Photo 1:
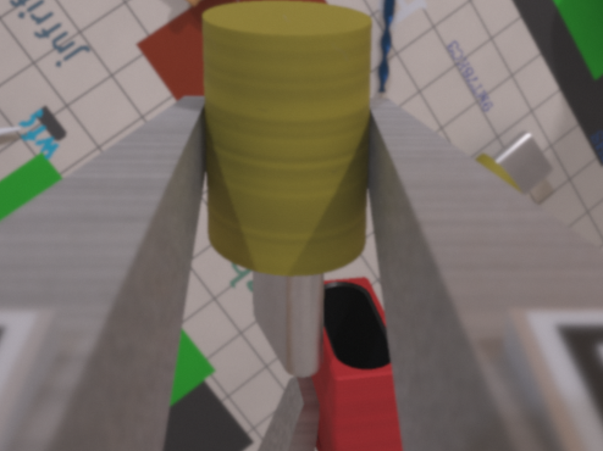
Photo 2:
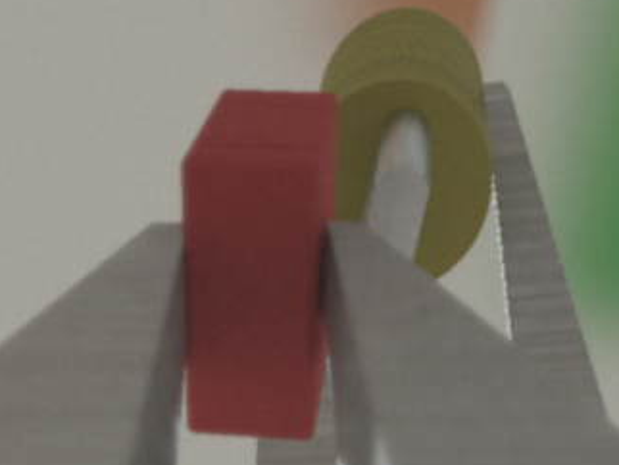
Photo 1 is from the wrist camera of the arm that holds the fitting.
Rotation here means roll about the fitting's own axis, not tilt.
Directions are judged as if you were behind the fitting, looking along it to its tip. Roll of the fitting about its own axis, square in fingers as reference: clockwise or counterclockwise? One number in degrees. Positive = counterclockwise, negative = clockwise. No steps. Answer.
19.1

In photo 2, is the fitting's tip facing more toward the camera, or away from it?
toward
